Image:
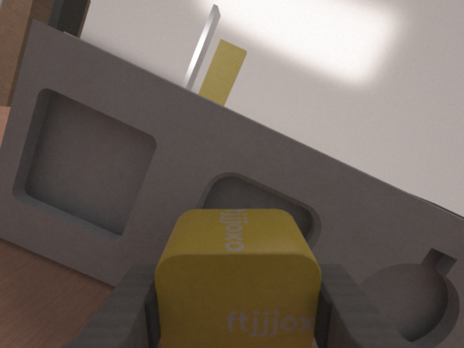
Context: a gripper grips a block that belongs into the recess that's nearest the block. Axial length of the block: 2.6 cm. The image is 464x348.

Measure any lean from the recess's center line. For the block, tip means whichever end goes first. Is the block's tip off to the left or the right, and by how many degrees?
The left, 3°
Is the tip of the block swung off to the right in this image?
No.
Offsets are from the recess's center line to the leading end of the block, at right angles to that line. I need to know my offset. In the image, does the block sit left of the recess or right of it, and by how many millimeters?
Left of it, 4.3 mm
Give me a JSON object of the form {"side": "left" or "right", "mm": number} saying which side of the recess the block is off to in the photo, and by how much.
{"side": "left", "mm": 4.3}
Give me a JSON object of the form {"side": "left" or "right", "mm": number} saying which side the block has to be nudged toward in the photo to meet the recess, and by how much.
{"side": "right", "mm": 4.3}
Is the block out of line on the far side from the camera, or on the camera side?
On the far side from the camera, 3.0 mm.
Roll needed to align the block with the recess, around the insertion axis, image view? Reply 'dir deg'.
cw 24
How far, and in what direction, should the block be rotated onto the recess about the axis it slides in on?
24 degrees clockwise
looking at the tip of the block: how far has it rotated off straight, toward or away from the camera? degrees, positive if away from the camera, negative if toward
-5°
